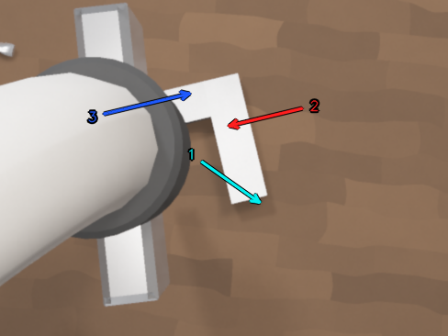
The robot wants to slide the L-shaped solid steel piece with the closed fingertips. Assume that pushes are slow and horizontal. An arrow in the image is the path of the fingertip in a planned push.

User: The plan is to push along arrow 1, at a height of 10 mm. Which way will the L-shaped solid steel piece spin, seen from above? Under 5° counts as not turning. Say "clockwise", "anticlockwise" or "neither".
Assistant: anticlockwise

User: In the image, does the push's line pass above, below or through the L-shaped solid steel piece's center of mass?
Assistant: Below it

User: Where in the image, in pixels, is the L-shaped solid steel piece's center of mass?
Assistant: (221, 129)

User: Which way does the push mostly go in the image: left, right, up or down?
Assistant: right

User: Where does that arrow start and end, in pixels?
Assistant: From (202, 162) to (259, 202)
